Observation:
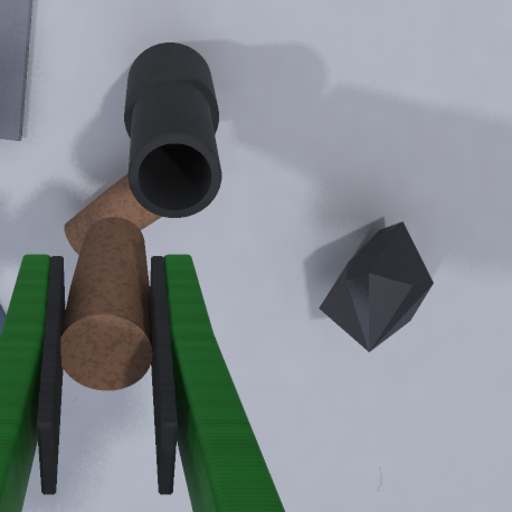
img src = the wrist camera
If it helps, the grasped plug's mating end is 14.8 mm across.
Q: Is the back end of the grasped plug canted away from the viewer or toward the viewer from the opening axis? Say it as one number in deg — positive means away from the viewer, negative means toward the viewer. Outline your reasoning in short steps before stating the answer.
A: Tip at (114, 243)
30 mm back along its center line: (106, 340)
If it were straight, that would be at (105, 333)
The difference has a component of 7.5 px away from the viewer
At about 5.01 px/mm, that's 7.5 / 5.01 = 1.5 mm
Its back end leans asin(1.5 / 30) = 3° that way, so its tip points toward the viewer
So: 3
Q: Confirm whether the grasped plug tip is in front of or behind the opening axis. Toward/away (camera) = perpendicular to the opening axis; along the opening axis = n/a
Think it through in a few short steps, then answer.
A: Tip at (114, 243), opening at (174, 177)
Gap along the axis ≈ 6.6 mm
Pushed straight in, it lands at (115, 227)
Its miss has a component of 52.5 px away from the viewer
Scale that way ≈ 4.32 px/mm
Offset = 52.5 / 4.32 = 12.2 mm
So: Behind
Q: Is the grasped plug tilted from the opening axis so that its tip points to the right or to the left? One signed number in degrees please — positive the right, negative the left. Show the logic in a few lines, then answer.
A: Tip at (114, 243)
30 mm back along its center line: (106, 340)
If it were straight, that would be at (105, 333)
The difference has a component of 0.4 px to the right
At about 5.92 px/mm, that's 0.4 / 5.92 = 0.1 mm
Its back end leans asin(0.1 / 30) = 0° that way
So: 0
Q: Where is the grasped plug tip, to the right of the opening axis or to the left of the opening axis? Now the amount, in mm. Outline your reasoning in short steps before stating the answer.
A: Tip at (114, 243), opening at (174, 177)
Gap along the axis ≈ 6.6 mm
Pushed straight in, it lands at (115, 227)
Its miss has a component of 58.0 px to the left
Scale that way ≈ 4.81 px/mm
Offset = 58.0 / 4.81 = 12.1 mm
So: 12.1 mm left
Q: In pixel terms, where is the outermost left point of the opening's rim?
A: (138, 176)
